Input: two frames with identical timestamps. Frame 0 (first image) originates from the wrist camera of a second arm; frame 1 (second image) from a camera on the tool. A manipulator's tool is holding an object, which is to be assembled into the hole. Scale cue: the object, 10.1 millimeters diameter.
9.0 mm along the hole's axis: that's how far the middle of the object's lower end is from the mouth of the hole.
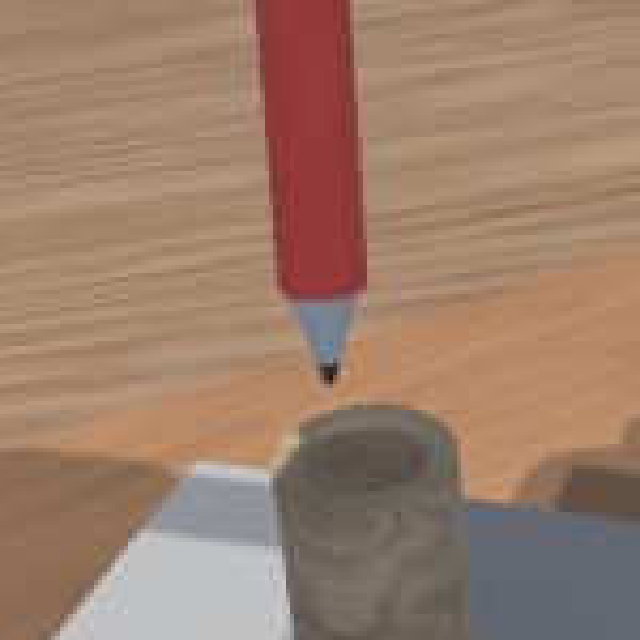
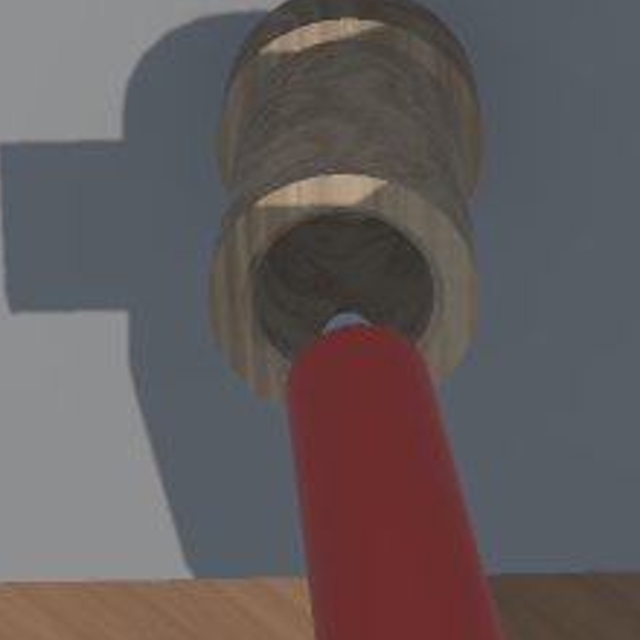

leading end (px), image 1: [329, 383]
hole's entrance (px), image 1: [364, 454]
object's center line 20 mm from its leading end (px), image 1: [318, 217]
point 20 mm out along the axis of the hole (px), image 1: [346, 301]
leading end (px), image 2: [342, 312]
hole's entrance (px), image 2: [343, 300]
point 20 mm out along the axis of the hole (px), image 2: [338, 426]
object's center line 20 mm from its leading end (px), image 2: [369, 447]
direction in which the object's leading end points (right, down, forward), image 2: [-0.12, -0.31, 0.94]
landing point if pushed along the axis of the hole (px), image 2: [344, 262]
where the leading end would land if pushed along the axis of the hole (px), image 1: [337, 450]

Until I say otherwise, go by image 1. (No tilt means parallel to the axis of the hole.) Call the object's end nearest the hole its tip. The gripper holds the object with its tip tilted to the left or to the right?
The tip is tilted to the left.

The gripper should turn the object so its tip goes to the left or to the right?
So the tip goes to the right.

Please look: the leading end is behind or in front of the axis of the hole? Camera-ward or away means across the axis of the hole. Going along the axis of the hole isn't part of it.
behind

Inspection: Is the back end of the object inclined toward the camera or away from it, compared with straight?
The back end is inclined 6° away from the camera.

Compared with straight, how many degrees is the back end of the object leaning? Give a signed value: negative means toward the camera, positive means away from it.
+6°
